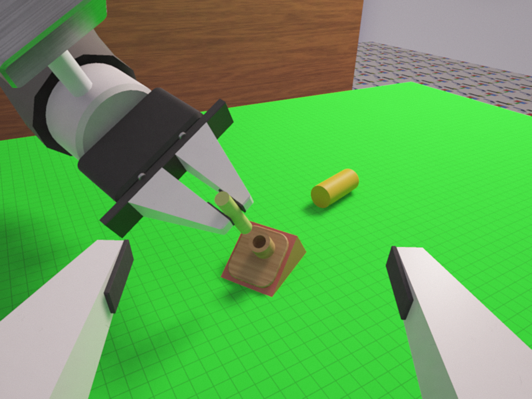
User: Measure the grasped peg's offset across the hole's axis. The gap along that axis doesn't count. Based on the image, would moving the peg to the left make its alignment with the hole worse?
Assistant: Yes

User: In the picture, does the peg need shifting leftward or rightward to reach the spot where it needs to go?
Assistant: It needs shifting rightward.

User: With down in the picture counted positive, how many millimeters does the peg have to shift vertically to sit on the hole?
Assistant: 3 mm

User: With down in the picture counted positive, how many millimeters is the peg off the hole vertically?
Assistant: -3 mm

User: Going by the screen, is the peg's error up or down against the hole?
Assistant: The error is up on the screen.
